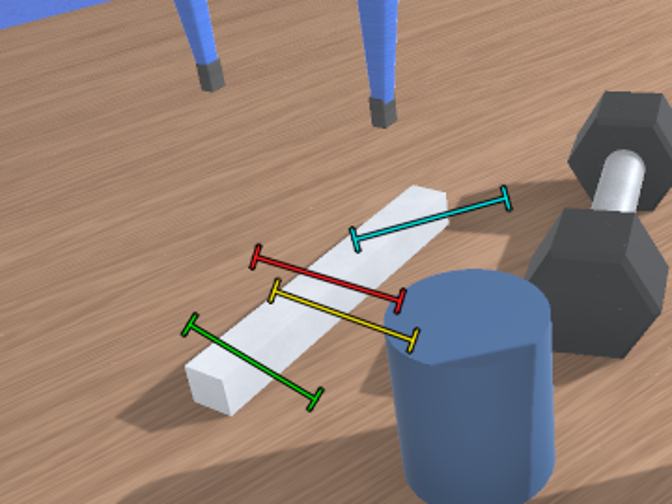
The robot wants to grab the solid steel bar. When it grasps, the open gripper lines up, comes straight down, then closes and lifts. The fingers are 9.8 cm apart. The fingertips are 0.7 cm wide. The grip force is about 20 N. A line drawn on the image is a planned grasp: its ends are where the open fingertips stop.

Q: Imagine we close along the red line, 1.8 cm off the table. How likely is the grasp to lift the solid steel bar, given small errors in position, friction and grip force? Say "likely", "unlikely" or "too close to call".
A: likely
